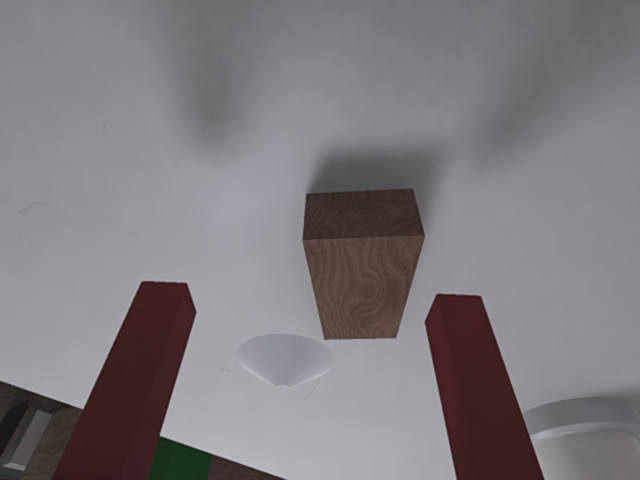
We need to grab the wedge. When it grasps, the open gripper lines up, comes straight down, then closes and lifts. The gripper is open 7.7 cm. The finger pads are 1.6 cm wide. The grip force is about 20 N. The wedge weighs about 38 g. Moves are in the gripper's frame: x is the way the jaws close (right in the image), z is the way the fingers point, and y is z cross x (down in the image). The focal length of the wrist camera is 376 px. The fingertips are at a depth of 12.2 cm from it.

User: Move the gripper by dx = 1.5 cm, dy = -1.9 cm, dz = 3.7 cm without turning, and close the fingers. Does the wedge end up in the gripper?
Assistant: No.
